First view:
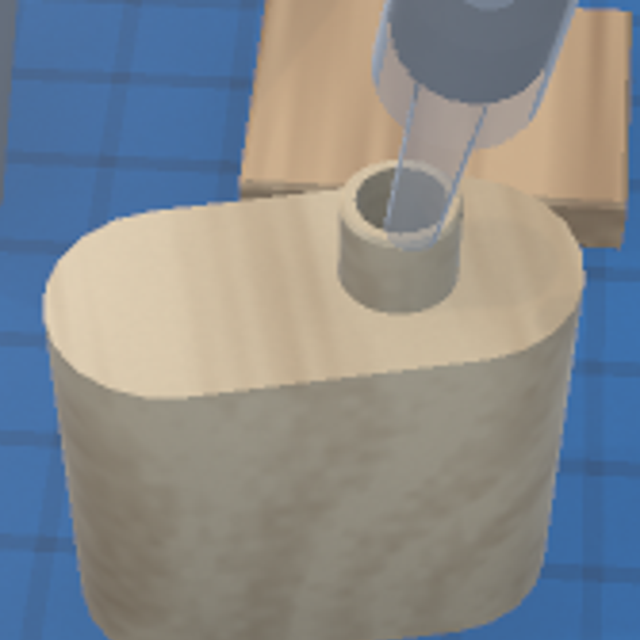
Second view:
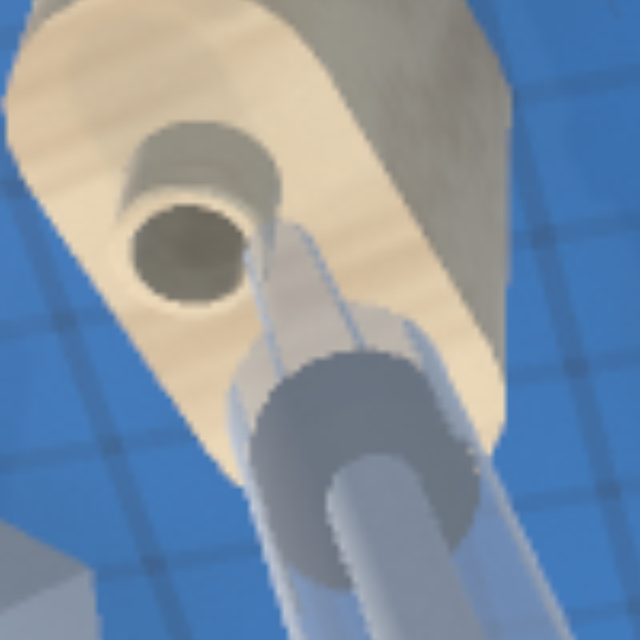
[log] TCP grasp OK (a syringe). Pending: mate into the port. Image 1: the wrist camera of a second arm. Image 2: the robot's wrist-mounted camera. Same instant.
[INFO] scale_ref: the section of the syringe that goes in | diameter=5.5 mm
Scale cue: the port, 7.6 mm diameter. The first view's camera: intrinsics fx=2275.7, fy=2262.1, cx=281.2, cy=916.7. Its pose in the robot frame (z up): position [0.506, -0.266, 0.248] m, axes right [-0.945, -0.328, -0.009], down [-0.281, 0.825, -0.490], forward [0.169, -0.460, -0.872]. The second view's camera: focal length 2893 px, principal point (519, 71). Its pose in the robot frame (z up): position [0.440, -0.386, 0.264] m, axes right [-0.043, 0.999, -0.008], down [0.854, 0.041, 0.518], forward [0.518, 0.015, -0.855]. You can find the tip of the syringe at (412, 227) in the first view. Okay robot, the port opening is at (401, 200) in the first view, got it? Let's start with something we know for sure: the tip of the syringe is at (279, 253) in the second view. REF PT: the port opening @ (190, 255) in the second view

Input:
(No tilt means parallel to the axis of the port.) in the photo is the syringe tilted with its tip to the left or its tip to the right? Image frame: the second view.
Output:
left
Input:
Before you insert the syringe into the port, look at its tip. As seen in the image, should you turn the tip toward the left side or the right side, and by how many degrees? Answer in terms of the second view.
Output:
The right side, 11 degrees
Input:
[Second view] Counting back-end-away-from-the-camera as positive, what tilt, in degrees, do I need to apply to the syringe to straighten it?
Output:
13 degrees
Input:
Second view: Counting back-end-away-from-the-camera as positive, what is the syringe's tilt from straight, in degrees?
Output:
-13 degrees
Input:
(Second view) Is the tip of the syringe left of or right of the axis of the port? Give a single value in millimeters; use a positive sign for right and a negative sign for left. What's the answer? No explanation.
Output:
5.4
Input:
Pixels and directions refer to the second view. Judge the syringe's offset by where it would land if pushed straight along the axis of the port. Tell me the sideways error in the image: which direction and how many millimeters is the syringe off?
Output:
Right, 5.4 mm
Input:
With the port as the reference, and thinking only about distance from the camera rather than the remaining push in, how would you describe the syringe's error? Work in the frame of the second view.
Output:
Closer to the camera than the target
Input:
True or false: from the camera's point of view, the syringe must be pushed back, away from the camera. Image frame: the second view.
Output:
True
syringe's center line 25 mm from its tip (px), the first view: (469, 37)
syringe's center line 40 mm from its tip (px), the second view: (405, 578)
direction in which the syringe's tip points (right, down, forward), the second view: [-0.23, -0.34, 0.91]
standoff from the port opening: 3.1 mm
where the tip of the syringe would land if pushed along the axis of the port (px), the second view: (283, 224)
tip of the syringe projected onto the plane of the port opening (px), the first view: (410, 256)
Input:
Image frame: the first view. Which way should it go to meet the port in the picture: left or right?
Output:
Left
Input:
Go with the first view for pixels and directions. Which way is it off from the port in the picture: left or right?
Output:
Right
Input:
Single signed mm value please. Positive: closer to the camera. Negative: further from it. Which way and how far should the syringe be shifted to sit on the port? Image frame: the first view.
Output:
-6.3
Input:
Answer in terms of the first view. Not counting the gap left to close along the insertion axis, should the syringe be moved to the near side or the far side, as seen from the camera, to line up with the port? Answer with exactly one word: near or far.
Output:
far
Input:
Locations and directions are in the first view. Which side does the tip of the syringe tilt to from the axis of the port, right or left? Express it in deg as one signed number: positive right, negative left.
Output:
-7
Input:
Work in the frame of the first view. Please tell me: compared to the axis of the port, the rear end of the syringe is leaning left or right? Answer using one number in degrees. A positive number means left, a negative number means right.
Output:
-7
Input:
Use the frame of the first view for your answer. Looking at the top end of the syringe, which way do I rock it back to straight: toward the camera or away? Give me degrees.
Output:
Away from the camera, 16°
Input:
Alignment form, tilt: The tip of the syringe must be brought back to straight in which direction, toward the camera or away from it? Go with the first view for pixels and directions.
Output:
The tip must be brought back 16° toward the camera.
